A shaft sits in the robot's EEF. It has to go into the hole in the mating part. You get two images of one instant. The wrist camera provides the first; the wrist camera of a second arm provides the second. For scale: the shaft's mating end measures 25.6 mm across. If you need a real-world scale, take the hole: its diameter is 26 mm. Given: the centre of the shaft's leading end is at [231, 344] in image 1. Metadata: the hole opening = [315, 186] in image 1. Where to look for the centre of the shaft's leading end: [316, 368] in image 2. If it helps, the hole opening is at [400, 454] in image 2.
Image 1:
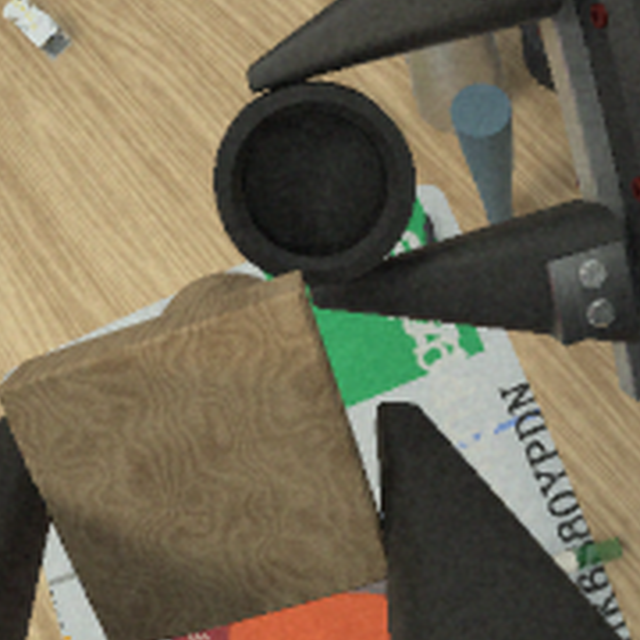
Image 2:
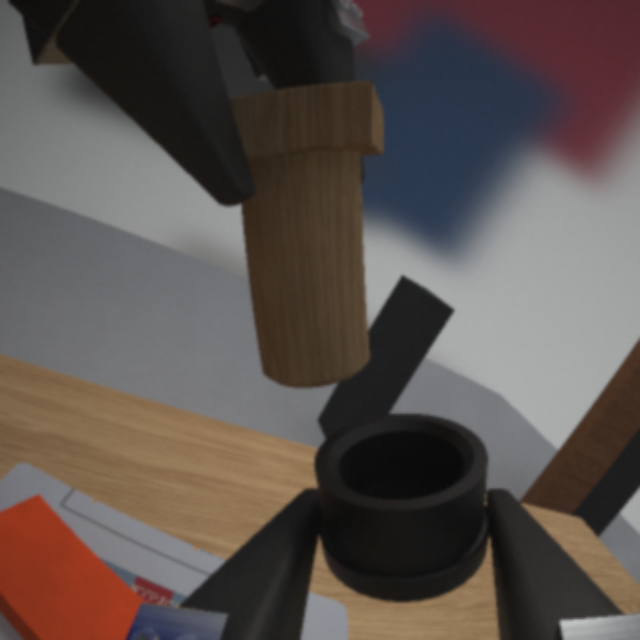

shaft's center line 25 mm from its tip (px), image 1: [221, 388]
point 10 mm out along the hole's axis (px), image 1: [317, 190]
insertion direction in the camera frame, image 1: [0.00, -0.22, 0.97]
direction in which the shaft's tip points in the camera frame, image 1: [0.00, -0.22, 0.97]
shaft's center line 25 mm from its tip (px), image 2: [306, 264]
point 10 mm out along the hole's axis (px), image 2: [398, 410]
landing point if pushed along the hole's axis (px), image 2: [321, 408]
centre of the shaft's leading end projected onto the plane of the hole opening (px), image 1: [235, 329]
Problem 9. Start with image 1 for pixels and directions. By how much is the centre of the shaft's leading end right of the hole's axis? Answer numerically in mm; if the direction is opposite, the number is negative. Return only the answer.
-14.3
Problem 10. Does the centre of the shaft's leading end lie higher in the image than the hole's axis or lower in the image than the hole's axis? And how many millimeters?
25.8 mm lower
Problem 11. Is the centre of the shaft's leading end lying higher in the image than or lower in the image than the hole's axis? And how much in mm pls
25.8 mm lower
